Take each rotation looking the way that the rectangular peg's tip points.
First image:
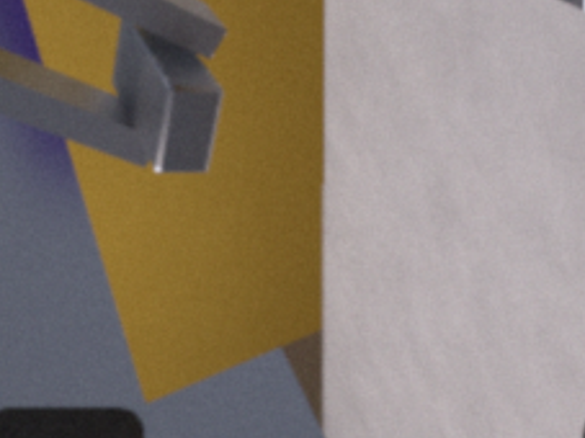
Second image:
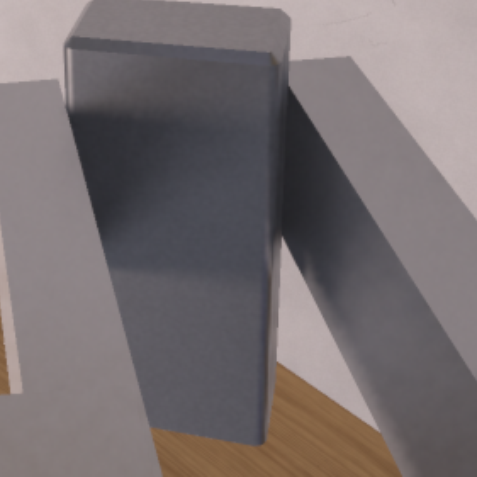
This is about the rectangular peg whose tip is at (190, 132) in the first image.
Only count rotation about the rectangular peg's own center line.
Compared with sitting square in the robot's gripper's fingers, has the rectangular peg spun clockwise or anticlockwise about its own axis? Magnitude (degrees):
21 degrees clockwise
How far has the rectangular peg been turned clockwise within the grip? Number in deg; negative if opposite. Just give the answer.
21
